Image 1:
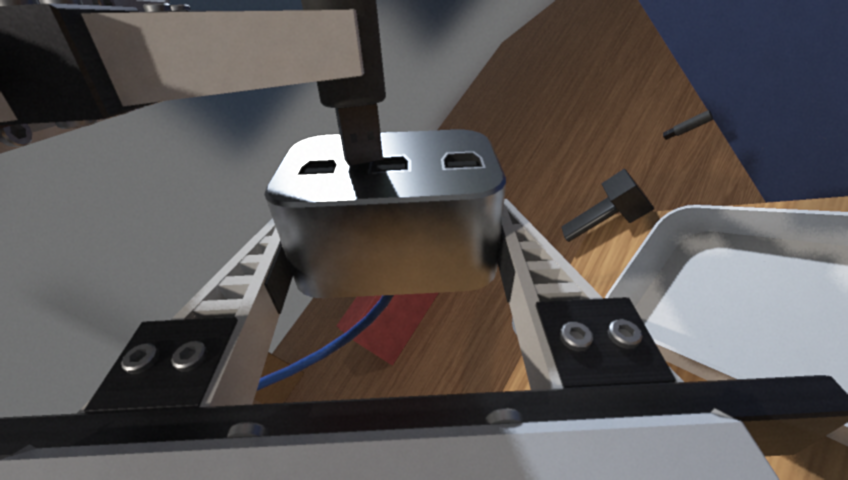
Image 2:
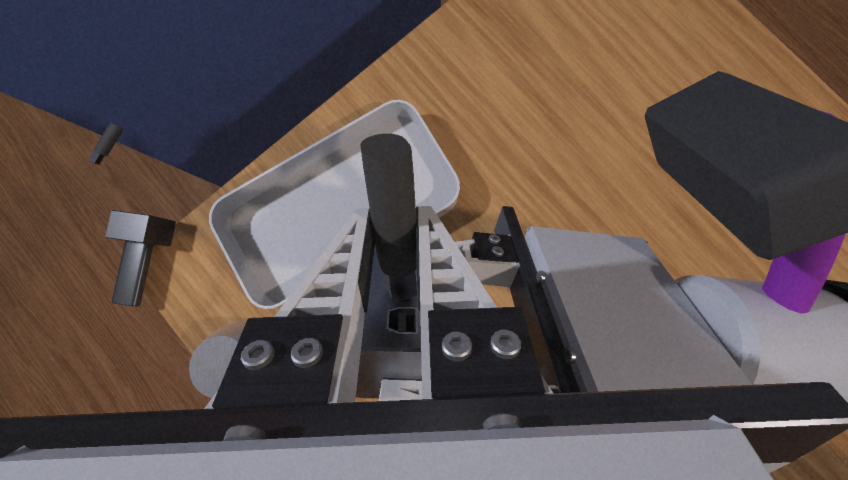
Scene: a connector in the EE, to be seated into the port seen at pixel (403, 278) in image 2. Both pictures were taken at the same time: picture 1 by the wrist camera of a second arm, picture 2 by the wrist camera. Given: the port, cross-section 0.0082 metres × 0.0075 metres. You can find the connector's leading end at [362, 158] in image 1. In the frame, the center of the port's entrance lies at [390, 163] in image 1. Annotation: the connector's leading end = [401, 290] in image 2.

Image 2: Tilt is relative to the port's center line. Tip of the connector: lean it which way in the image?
Left
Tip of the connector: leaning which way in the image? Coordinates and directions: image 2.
Right
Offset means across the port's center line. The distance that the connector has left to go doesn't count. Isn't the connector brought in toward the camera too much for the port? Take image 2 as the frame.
Yes
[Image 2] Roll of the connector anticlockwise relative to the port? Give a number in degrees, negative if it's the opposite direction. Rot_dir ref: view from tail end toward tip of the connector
19.5
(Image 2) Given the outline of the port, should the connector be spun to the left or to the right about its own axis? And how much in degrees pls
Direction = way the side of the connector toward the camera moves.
Left, 19.5°
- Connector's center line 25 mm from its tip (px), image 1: [343, 29]
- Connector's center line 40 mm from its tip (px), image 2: [388, 173]
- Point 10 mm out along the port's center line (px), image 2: [405, 255]
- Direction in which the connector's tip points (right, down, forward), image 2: [0.02, 0.76, 0.65]
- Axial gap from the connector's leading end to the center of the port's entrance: 1.3 mm
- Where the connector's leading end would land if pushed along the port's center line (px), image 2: [400, 293]
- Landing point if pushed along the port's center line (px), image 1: [363, 163]
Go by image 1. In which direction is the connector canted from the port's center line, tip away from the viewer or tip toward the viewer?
Toward
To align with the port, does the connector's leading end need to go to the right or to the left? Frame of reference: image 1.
Right
